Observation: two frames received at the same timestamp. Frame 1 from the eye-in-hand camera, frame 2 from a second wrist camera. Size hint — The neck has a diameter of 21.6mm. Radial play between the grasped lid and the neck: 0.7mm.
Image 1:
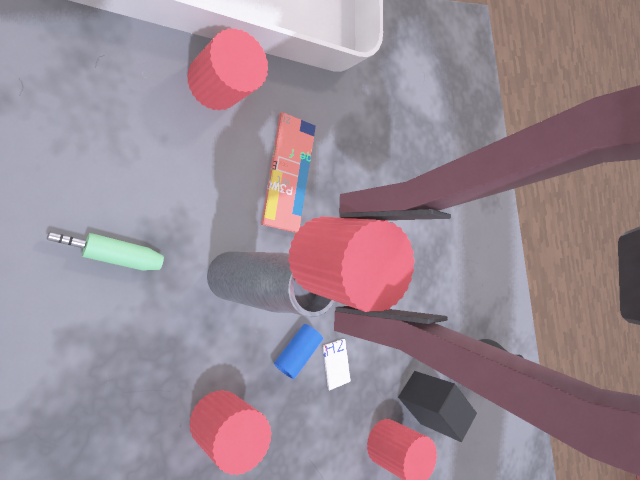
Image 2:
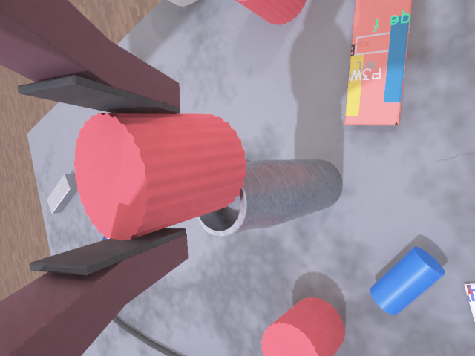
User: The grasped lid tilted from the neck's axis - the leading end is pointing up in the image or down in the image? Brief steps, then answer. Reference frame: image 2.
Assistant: Leading end at [207, 162]
30 mm back along its center line: [113, 178]
If it were straight, that would be at [114, 164]
The difference has a component of 13.2 px down in the image
At about 4.66 px/mm, that's 13.2 / 4.66 = 2.8 mm
Its tail end leans asin(2.8 / 30) = 5° that way, so its leading end points up in the image
Answer: Up
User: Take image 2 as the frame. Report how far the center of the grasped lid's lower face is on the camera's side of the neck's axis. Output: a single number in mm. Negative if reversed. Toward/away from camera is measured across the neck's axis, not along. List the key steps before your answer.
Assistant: Image 2: leading end at [207, 162], neck at [216, 201]
Image 1: leading end at [322, 255], neck at [315, 287]
Let g be the gap along the axis, d the offset away from image 2's camera, and s the offset downward in image 2
s ≈ -11.6 mm
In image 2 it looks 0.6 mm out along the axis: 0.65 g + 0.76 d + 0.07 s = 0.6
In image 1 it looks 1.2 mm out along the axis: 0.56 g - 0.82 d + 0.14 s = 1.2
Solving: g = 3.4 mm, d = -1.1 mm
Answer: +1.1
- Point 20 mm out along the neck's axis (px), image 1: [349, 291]
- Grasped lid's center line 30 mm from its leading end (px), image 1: [376, 266]
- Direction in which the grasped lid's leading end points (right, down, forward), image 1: [-0.53, -0.08, 0.85]
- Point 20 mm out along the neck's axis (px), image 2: [164, 210]
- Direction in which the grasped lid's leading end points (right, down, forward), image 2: [0.61, -0.15, 0.78]
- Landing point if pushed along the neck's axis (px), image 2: [215, 162]
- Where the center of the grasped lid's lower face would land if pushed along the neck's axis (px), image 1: [317, 255]
